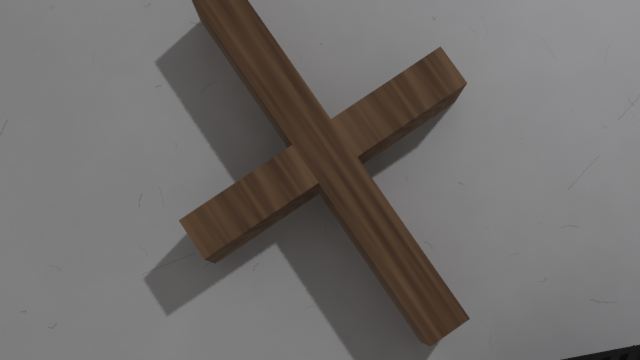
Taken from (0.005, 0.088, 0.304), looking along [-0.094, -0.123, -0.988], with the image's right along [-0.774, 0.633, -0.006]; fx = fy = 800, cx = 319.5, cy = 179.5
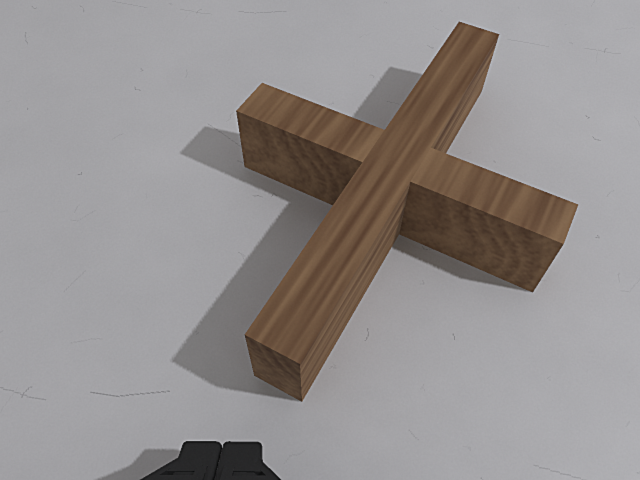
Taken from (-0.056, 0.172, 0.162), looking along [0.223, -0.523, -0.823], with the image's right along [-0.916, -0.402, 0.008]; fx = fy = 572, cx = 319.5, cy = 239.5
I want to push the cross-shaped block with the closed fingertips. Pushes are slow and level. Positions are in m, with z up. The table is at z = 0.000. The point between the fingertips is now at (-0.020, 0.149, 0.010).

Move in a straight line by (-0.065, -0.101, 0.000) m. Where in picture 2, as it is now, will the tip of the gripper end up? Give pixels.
(556, 250)

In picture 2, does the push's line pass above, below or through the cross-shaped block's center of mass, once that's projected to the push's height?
Below it

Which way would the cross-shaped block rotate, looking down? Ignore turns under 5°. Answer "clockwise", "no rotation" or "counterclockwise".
counterclockwise
